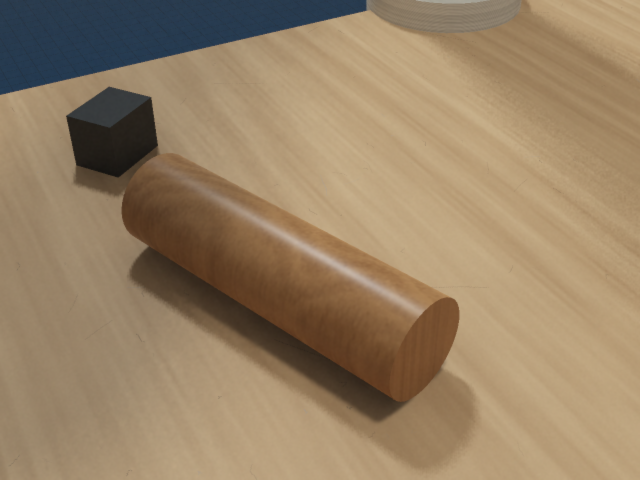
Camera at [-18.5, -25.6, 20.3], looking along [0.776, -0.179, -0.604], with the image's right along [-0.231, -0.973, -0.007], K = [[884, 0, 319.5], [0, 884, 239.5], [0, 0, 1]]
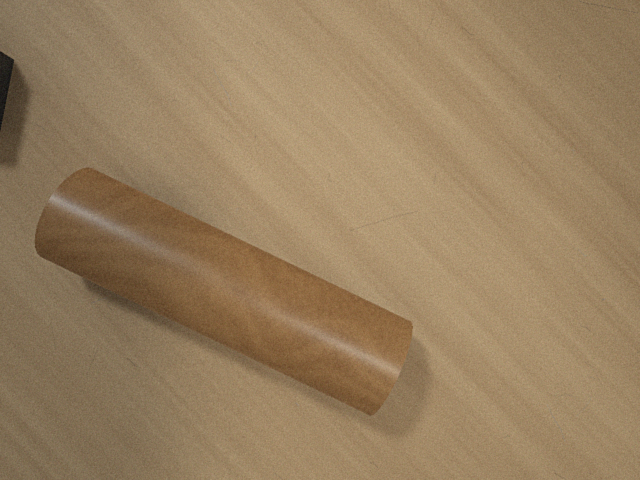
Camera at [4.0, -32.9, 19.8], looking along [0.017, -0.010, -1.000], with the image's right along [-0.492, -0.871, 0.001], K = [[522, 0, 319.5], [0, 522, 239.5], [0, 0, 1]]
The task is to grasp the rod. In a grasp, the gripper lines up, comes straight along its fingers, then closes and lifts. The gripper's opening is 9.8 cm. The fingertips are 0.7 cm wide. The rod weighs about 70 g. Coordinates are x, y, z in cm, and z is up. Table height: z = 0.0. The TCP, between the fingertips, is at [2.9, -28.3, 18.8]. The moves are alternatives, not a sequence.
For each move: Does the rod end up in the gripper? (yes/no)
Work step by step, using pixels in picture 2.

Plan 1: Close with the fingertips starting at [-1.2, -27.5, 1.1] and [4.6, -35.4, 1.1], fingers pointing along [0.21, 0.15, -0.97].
Open fingertips: [260, 452] and [372, 202]
Their height above the table: 1.1 cm
Way in: clear.
The fingers overlap it by 2.6 cm from their tips.
Width at the pads: 3.4 cm
Once gripped, the pads press on it head-on.
Weight: about 70 g
Center of mass: [229, 290]
The pads can hold that.
Answer: yes

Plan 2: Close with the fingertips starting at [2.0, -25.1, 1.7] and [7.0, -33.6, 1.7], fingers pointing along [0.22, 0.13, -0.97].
Open fingertips: [153, 411] and [294, 165]
Their height above the table: 1.7 cm
Way in: clear.
The fingers overlap it by 2.0 cm from their tips.
Width at the pads: 3.4 cm
Once gripped, the pads press on it about 5° from head-on.
Weight: about 70 g
Center of mass: [229, 290]
The pads can hold that.
Answer: yes
